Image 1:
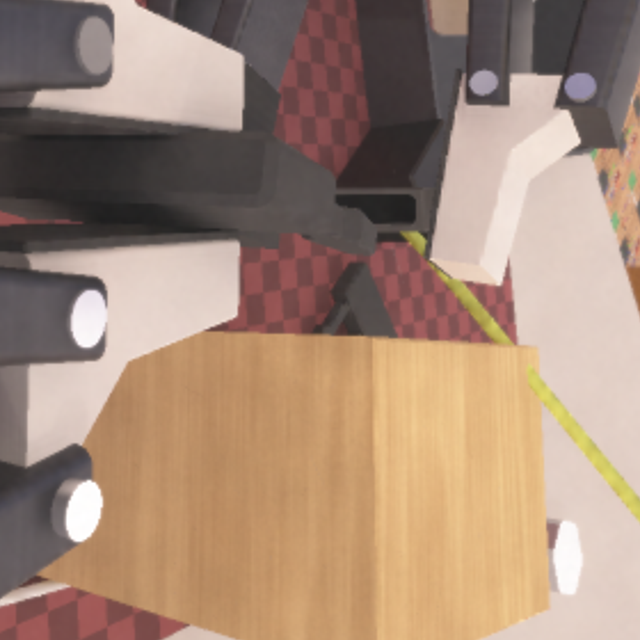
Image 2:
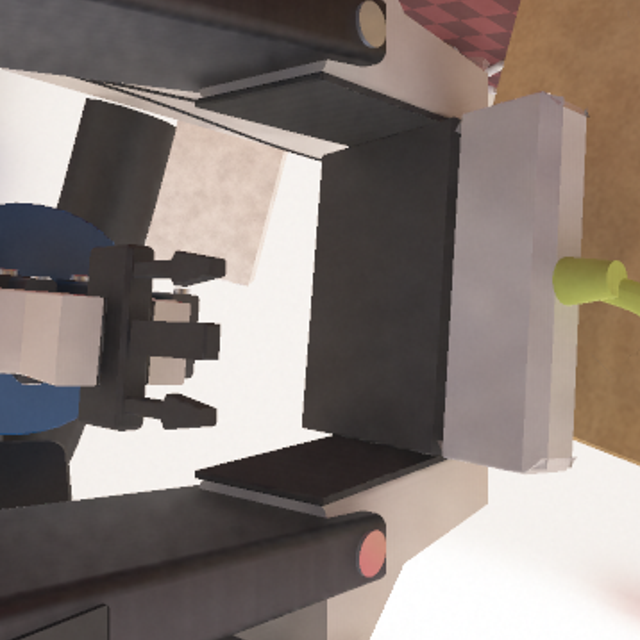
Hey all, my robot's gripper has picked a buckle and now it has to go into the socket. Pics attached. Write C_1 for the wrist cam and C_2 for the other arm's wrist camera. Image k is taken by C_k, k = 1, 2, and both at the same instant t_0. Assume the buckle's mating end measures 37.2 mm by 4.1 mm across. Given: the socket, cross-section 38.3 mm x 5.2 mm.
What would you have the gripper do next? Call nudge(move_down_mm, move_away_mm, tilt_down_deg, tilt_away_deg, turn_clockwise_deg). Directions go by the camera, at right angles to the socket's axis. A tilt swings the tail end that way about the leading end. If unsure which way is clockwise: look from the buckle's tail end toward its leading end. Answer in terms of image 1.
nudge(-3.5, 8.4, 11, 1, -2)
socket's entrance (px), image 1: [308, 209]
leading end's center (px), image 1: [256, 233]
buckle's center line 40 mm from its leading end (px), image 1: [104, 173]
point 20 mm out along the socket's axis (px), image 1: [265, 210]
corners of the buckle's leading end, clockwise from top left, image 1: [153, 214], [377, 225], [375, 256], [150, 241]
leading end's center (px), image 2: [213, 341]
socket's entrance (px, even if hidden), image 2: [332, 291]
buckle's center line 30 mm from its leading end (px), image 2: [129, 336]
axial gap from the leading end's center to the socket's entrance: 44 mm
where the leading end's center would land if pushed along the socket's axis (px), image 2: [344, 349]
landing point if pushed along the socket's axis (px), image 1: [355, 226]

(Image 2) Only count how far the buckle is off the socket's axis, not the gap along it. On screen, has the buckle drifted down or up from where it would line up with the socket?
Down

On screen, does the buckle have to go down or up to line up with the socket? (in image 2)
Up

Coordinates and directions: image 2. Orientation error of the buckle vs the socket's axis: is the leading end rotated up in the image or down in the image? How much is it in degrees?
down, 1°

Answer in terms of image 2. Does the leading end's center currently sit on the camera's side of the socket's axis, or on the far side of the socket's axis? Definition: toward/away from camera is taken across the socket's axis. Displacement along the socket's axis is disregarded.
far side
